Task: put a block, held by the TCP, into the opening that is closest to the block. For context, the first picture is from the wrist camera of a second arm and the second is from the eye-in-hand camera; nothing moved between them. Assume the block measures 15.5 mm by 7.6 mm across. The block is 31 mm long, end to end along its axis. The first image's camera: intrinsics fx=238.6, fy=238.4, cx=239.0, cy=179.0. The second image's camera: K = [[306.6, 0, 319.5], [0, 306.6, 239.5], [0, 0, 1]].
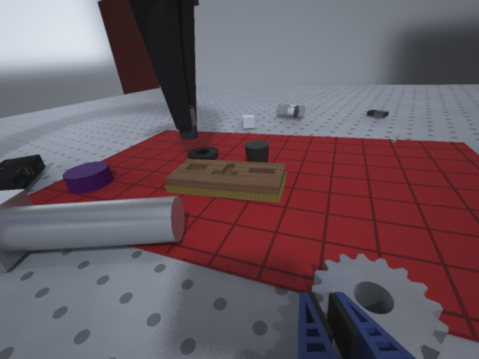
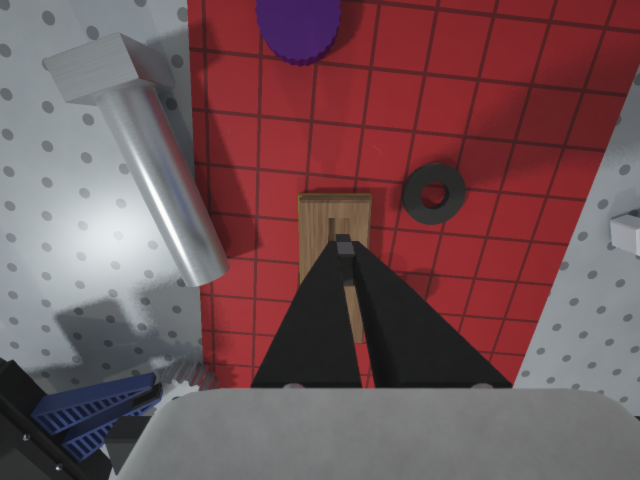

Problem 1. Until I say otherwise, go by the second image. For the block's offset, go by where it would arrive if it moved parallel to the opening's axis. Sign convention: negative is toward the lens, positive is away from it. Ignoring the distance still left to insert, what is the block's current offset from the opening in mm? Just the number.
-2.4
